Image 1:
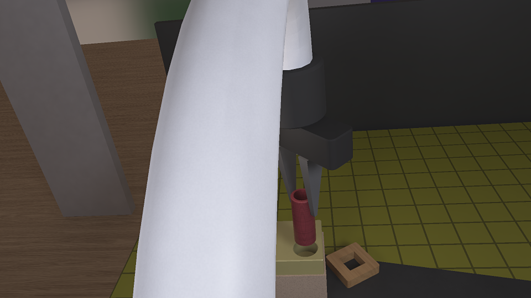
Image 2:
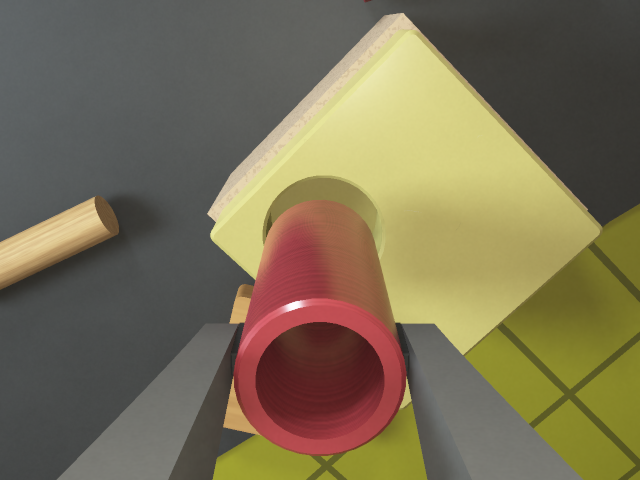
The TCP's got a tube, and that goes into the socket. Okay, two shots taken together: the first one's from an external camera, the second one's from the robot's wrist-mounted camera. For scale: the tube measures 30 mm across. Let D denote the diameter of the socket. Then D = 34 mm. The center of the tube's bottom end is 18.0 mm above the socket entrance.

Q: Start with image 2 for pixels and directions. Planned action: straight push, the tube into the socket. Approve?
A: Yes. It's lined up and straight, so push it straight in.
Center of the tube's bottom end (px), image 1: [305, 238]
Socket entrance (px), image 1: [305, 247]
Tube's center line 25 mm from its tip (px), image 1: [304, 224]
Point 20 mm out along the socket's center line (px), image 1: [304, 236]
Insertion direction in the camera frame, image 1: [0.10, 0.85, 0.52]
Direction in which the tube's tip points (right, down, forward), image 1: [0.10, 0.85, 0.52]
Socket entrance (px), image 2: [324, 235]
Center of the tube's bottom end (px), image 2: [320, 254]
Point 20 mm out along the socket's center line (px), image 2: [324, 256]
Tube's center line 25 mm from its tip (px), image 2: [320, 285]
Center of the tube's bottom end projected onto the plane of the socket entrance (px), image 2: [320, 236]
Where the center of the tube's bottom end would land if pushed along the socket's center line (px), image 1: [305, 247]
